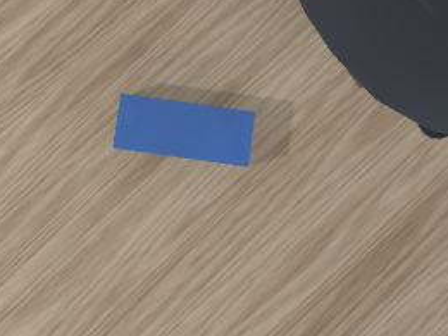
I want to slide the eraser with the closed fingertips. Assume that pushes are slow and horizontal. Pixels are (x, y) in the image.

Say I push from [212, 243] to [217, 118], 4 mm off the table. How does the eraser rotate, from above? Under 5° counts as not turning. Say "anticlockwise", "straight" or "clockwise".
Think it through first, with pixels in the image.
In the image, it goes mostly up.
The center of mass is at [184, 130].
The push's line passes right of the center of mass.
Pushing up, right of the center of mass, turns it counterclockwise.
Answer: anticlockwise
